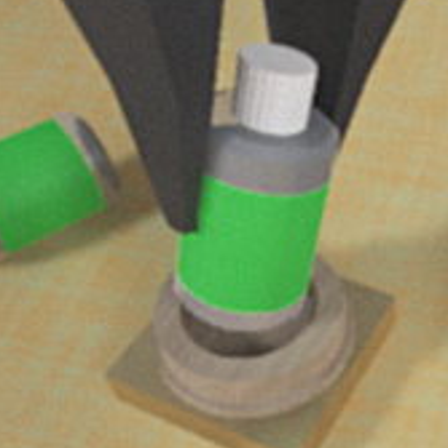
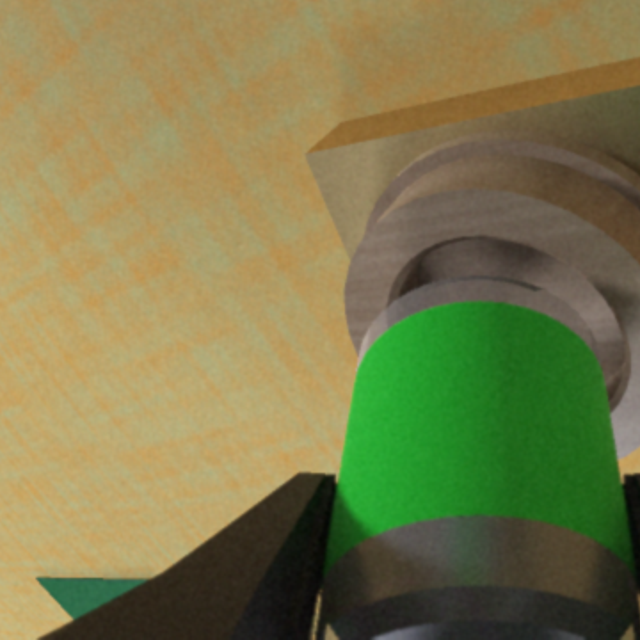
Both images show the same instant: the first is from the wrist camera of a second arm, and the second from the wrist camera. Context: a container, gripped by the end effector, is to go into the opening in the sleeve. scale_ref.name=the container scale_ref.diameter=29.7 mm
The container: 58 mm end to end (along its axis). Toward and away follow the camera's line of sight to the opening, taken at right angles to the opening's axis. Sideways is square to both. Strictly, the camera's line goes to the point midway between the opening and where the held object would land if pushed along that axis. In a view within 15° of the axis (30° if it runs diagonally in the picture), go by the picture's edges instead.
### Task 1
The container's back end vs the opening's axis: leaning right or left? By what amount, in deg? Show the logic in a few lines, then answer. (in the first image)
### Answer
Leading end at (240, 295)
50 mm back along its center line: (271, 98)
If it were straight, that would be at (197, 122)
The difference has a component of 79.3 px right
At about 5.34 px/mm, that's 79.3 / 5.34 = 14.9 mm
Its back end leans asin(14.9 / 50) = 17° that way, so its leading end points left
So: right, 17°
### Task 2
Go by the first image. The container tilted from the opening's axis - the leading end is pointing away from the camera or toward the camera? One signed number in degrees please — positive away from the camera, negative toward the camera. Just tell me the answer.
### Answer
-9
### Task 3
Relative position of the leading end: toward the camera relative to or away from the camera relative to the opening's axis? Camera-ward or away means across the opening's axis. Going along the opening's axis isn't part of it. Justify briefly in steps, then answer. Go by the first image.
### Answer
The first image: leading end at (240, 295), opening at (249, 303)
The second image: leading end at (479, 364), opening at (504, 346)
Let g be the gap along the axis, d the offset away from the first image's camera, and s the offset to the right in the first image
s ≈ -1.7 mm
In the first image it looks 2.3 mm out along the axis: 0.65 g + 0.76 d + 0.01 s = 2.3
In the second image it looks 3.3 mm out along the axis: 0.67 g - 0.74 d + 0.09 s = 3.3
Solving: g = 4.4 mm, d = -0.7 mm
So: toward
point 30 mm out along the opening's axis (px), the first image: (228, 213)
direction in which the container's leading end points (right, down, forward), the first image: [-0.26, 0.77, 0.58]
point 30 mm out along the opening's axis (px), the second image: (413, 516)
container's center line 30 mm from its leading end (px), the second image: (479, 556)
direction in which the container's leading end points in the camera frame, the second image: [0.00, -0.46, 0.89]
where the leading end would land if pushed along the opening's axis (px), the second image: (491, 343)
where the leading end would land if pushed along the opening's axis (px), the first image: (243, 307)
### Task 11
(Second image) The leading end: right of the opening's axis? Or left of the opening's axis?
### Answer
left
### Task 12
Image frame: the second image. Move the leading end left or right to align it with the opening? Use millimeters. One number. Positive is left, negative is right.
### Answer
-1.7
